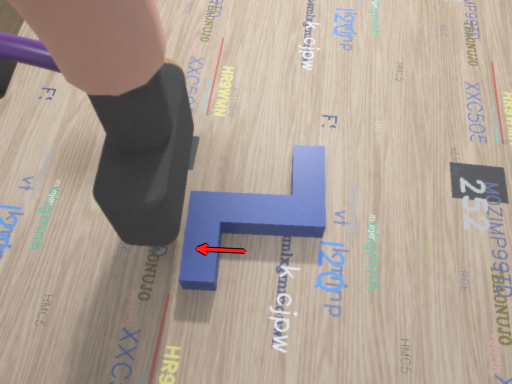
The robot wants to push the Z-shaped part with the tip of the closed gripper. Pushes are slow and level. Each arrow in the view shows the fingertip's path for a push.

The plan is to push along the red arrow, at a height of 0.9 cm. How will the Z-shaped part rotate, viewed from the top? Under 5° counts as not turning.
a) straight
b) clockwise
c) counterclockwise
b
